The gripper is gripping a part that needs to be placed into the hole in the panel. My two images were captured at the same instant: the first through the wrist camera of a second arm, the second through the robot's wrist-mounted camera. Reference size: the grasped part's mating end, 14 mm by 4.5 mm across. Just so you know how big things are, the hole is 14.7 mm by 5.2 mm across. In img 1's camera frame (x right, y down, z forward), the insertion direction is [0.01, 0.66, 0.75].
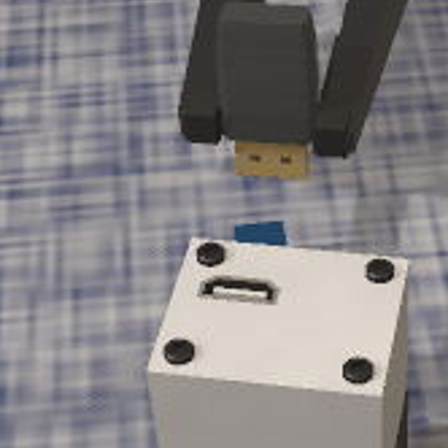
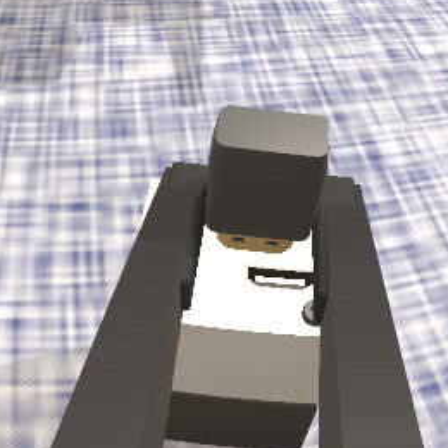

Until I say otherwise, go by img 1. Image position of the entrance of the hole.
[239, 289]

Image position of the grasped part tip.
[273, 172]

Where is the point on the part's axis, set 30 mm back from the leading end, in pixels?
[266, 32]

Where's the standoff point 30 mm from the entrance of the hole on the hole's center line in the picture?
[229, 174]

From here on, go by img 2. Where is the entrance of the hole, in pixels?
[280, 278]

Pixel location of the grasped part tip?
[254, 242]

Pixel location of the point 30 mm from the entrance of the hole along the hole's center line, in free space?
[295, 194]

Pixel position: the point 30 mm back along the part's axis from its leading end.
[270, 146]

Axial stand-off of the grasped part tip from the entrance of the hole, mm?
25 mm

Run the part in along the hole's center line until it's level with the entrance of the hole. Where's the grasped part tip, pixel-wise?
[246, 307]

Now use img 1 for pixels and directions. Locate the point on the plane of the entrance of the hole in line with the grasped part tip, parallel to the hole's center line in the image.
[279, 265]

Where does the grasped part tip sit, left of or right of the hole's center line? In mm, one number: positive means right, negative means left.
9

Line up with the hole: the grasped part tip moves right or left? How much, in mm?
left, 9 mm

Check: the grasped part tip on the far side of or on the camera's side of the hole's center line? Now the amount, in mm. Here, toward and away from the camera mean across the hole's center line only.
far side, 7 mm

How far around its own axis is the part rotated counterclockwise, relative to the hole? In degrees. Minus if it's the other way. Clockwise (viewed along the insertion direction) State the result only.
0

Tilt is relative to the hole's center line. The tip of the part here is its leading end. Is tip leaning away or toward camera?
toward

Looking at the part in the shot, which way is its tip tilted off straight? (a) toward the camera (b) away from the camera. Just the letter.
a
